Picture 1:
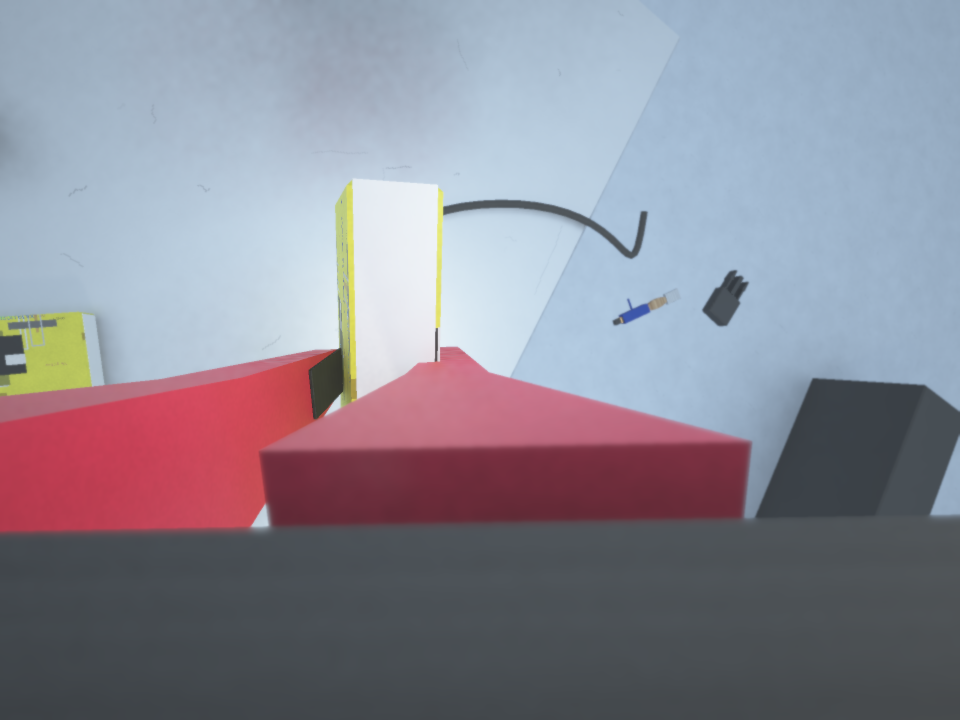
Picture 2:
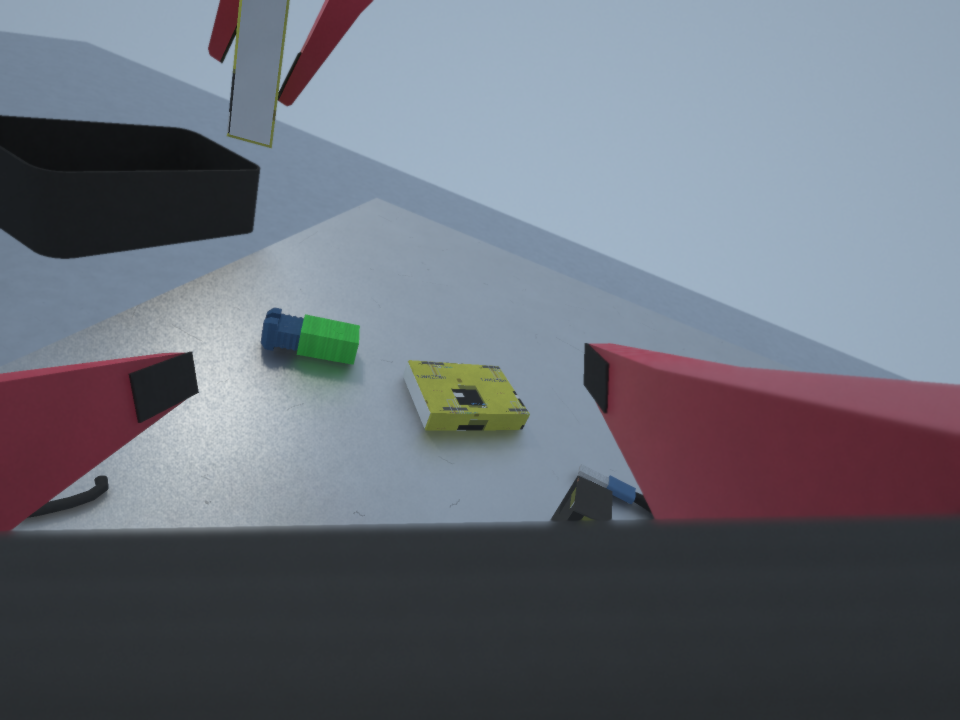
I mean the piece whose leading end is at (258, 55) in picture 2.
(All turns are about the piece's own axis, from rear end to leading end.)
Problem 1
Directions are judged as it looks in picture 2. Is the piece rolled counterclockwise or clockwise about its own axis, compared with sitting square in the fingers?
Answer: Counterclockwise
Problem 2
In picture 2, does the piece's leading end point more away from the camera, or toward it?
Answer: Toward
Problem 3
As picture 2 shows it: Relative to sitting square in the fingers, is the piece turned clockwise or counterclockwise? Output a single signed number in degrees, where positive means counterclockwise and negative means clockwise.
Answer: +18
